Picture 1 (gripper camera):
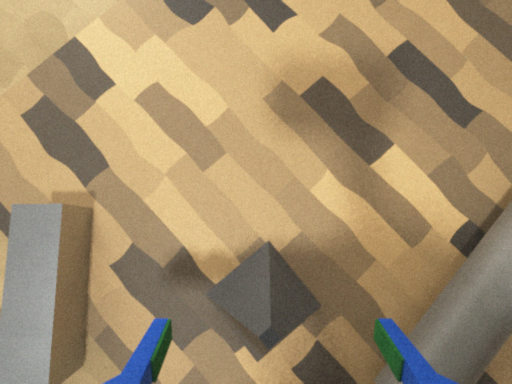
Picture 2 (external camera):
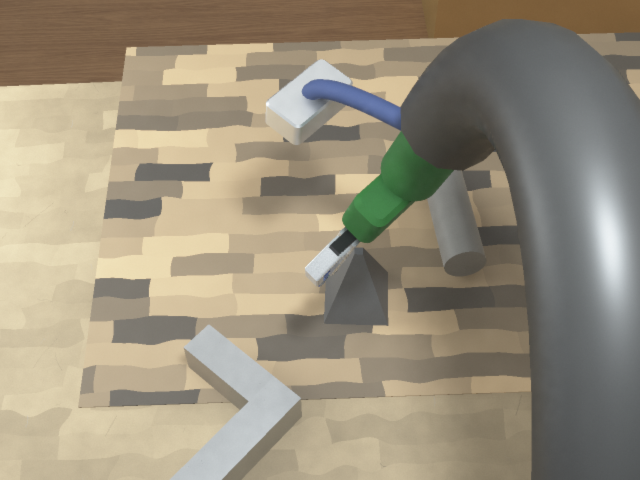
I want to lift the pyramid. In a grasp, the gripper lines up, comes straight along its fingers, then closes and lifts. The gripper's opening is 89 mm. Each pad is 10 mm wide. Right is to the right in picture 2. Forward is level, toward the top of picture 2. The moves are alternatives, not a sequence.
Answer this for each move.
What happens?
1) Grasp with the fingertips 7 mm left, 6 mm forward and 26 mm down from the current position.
It slips out as the fingers close.
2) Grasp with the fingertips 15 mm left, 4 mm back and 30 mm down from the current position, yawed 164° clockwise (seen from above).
It slips out as the fingers close.
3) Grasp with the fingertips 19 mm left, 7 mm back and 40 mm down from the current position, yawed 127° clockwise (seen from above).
It slips out as the fingers close.
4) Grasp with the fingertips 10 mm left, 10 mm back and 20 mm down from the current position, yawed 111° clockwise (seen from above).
It slips out as the fingers close.
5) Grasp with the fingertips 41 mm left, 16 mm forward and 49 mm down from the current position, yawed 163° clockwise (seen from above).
The fingers miss it, and close on air.
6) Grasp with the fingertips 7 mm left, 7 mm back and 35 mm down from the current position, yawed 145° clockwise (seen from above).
It's held firmly, and lifts cleanly.
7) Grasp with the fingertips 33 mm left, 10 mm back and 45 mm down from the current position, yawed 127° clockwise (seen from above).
The fingers miss it, and close on air.
